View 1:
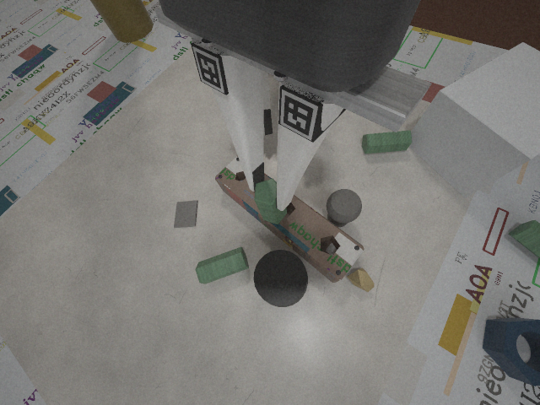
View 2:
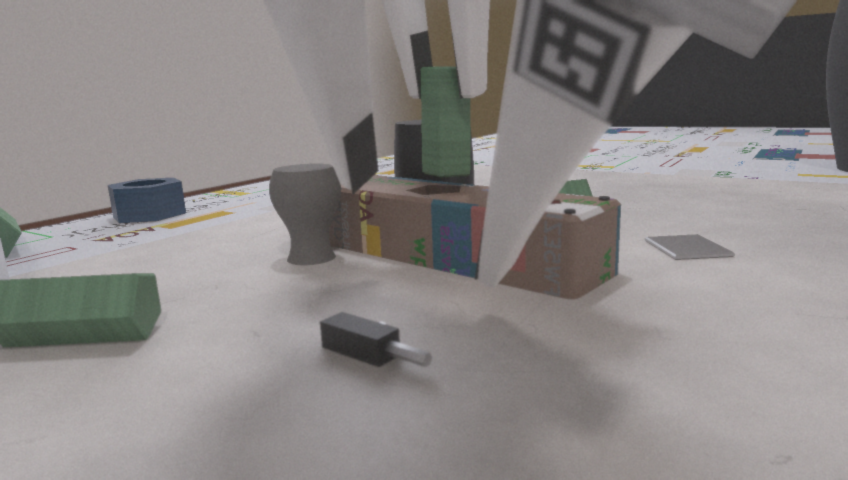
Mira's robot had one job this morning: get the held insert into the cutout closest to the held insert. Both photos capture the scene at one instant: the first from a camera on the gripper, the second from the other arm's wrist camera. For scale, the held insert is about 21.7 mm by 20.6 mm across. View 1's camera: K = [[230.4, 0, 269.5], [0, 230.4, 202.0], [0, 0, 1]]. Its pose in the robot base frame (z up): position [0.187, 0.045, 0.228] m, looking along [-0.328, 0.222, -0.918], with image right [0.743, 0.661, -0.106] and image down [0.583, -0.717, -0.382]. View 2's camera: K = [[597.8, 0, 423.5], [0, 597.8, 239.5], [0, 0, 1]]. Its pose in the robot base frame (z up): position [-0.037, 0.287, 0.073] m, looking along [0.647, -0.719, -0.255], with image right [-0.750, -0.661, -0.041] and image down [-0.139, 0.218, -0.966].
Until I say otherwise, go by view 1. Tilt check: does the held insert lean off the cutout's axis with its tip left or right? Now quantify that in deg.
right, 1 degree
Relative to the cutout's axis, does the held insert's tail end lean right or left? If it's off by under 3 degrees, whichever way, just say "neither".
neither
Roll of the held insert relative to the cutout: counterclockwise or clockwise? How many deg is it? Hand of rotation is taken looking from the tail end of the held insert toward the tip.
counterclockwise, 3 degrees
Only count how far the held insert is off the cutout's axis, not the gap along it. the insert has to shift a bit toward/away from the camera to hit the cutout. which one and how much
away, 6.1 mm
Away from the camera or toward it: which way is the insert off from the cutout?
toward
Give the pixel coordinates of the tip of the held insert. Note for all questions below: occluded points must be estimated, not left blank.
(274, 213)
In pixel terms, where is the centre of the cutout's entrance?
(281, 207)
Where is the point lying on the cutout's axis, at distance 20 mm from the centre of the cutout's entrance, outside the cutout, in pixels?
(280, 199)
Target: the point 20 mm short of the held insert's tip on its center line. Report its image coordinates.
(271, 204)
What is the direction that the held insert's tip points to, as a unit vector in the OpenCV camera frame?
[0.13, 0.40, 0.91]
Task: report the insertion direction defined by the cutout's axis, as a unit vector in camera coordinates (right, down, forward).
[0.11, 0.38, 0.92]
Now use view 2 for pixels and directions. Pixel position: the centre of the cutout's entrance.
(435, 189)
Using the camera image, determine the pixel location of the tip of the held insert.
(448, 173)
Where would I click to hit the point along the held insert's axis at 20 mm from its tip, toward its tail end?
(448, 126)
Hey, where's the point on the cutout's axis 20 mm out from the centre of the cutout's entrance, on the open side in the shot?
(433, 142)
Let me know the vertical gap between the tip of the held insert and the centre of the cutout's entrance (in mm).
5.7 mm
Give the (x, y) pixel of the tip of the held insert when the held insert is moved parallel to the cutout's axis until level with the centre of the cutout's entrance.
(448, 186)
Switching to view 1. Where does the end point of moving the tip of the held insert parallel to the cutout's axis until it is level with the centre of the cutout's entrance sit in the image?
(275, 215)
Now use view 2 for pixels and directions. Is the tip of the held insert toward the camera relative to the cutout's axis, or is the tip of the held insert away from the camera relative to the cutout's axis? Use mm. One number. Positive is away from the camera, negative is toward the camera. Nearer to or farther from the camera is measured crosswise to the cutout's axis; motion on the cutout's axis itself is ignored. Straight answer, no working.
7.5
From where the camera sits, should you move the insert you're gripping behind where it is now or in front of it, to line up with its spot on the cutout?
In front
